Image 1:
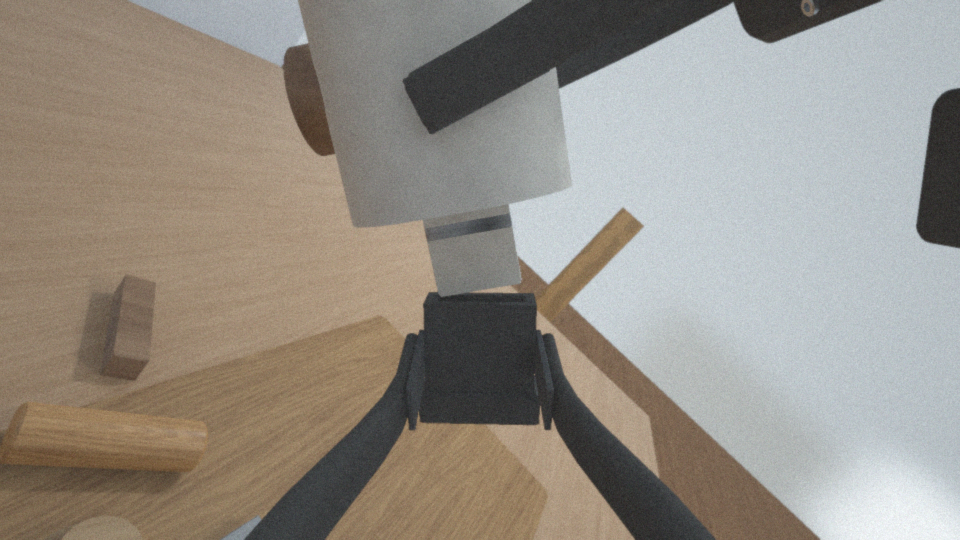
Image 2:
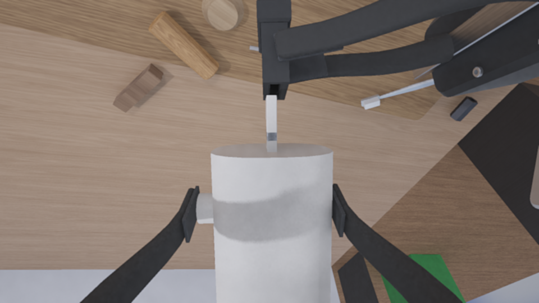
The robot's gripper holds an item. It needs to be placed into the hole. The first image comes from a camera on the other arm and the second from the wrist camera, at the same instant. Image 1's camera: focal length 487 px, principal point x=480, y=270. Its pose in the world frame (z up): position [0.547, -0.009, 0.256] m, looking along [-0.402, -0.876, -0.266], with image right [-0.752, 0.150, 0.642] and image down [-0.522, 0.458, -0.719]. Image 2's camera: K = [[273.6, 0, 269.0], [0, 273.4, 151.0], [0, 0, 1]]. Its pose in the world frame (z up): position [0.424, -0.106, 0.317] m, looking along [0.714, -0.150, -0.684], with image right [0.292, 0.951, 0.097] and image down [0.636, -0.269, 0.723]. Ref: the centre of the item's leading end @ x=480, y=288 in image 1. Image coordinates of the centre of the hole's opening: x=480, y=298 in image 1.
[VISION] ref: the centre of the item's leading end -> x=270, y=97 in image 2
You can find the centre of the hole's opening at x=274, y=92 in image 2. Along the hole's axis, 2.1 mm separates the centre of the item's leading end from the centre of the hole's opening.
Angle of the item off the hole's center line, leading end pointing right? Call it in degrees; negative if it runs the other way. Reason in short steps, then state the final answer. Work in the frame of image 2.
Leading end at x=270, y=97
50 mm back along its center line: x=271, y=208
If it were straight, that would be at x=274, y=213
The difference has a component of 2.3 px left
At about 2.28 px/mm, that's 2.3 / 2.28 = 1.0 mm
Its tail end leans asin(1.0 / 50) = 1° that way, so its leading end points right
Answer: 1

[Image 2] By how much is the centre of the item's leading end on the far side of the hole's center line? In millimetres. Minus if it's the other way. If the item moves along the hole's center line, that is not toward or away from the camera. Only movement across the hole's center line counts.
0.0

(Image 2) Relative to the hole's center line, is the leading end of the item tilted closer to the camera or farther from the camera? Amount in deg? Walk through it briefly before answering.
If it were straight, the item would be seen about 75° from end-on
It's seen about 86° from end-on
Its tail end leans 86 - 75 = 11° farther from the camera, so its leading end points closer to the camera
Answer: 11° closer

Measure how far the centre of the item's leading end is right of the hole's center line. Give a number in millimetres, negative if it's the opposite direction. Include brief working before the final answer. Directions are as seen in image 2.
Leading end at x=270, y=97, hole at x=274, y=92
Gap along the axis ≈ 2.1 mm
Pushed straight in, it lands at x=270, y=92
Its miss has a component of 4.3 px left
Scale that way ≈ 2.31 px/mm
Offset = 4.3 / 2.31 = 1.9 mm
Answer: -1.9
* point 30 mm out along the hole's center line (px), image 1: x=481, y=179
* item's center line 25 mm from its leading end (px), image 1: x=462, y=192
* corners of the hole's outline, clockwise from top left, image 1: x=438, y=295, x=523, y=296, x=524, y=301, x=436, y=300
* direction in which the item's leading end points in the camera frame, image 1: [0.18, 0.96, 0.22]
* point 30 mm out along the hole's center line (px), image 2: x=276, y=161
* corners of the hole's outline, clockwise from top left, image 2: x=270, y=84, x=281, y=84, x=278, y=98, x=269, y=98
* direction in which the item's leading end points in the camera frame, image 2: [-0.01, -0.99, -0.13]
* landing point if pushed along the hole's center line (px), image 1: x=480, y=296

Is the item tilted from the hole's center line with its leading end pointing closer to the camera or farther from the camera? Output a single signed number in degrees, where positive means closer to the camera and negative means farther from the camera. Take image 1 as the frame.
1
